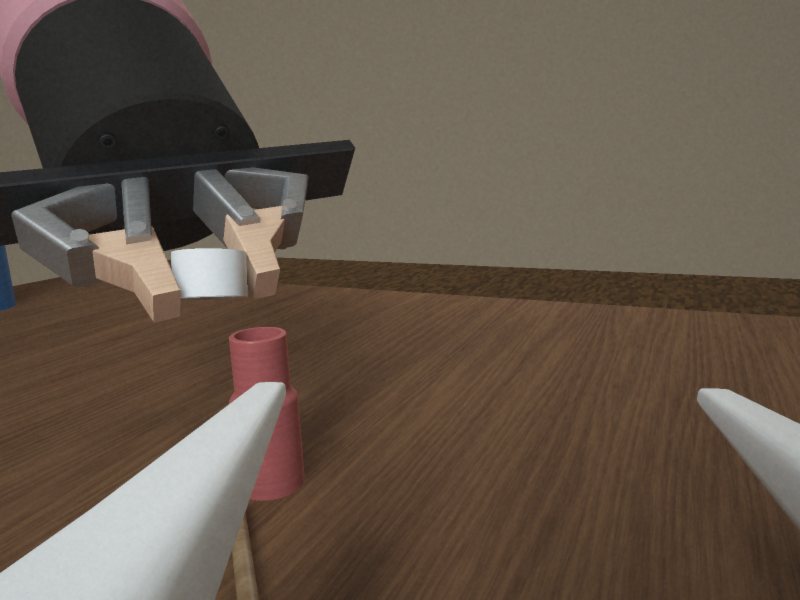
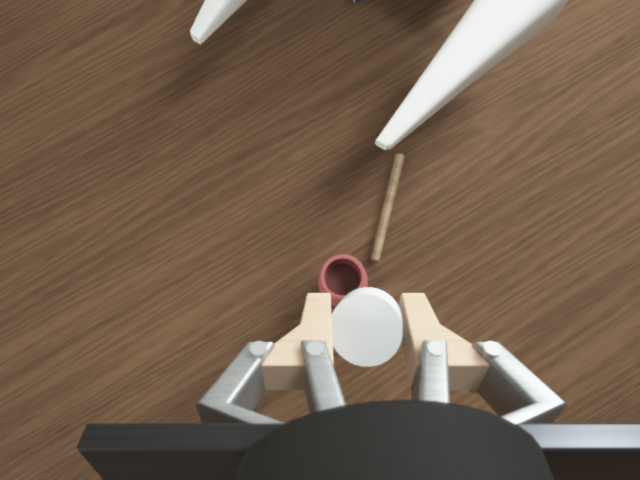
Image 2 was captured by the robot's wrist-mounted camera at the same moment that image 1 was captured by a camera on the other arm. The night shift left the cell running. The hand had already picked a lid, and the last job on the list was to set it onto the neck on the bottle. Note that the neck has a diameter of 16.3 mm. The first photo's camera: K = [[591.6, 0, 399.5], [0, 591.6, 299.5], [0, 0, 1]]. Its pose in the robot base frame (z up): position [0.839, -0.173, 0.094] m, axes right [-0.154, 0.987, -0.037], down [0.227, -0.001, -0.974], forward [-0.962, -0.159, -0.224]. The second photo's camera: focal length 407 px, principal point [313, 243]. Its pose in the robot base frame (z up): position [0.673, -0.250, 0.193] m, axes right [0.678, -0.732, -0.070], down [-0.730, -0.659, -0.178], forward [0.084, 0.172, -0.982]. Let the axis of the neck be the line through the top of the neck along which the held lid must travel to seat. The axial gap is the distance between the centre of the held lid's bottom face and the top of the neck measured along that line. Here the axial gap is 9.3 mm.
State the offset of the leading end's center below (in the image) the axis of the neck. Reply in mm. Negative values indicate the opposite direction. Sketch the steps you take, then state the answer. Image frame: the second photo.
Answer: Leading end at [368, 320], neck at [342, 276]
Gap along the axis ≈ 9.3 mm
Pushed straight on, it lands at [366, 319]
Its miss has a component of 43.2 px toward the bottom of the picture
Scale that way ≈ 2.86 px/mm
Offset = 43.2 / 2.86 = 15.1 mm
Answer: 15.1
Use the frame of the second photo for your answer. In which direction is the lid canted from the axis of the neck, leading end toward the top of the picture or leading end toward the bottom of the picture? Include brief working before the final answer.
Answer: Leading end at [368, 320]
10 mm back along its center line: [366, 327]
If it were straight, that would be at [370, 320]
The difference has a component of 7.0 px toward the bottom of the picture
At about 3.38 px/mm, that's 7.0 / 3.38 = 2.1 mm
Its top leans asin(2.1 / 10) = 12° that way, so its leading end points toward the top of the picture
Answer: Up
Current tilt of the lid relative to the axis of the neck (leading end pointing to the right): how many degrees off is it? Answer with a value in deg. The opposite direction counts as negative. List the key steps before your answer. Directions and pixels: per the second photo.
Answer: Leading end at [368, 320]
10 mm back along its center line: [366, 327]
If it were straight, that would be at [370, 320]
The difference has a component of 4.7 px to the left
At about 3.34 px/mm, that's 4.7 / 3.34 = 1.4 mm
Its top leans asin(1.4 / 10) = 8° that way, so its leading end points to the right
Answer: 8
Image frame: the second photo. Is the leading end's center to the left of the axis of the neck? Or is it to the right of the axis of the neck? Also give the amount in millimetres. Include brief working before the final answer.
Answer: Leading end at [368, 320], neck at [342, 276]
Gap along the axis ≈ 9.3 mm
Pushed straight on, it lands at [366, 319]
Its miss has a component of 23.3 px to the right
Scale that way ≈ 2.85 px/mm
Offset = 23.3 / 2.85 = 8.2 mm
Answer: Right, 8.2 mm
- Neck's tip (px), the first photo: [257, 334]
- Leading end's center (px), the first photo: [210, 298]
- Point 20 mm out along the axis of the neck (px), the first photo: [251, 265]
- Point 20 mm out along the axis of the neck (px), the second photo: [342, 270]
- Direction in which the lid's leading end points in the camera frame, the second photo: [0.21, -0.03, 0.98]
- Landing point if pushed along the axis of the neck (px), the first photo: [213, 328]
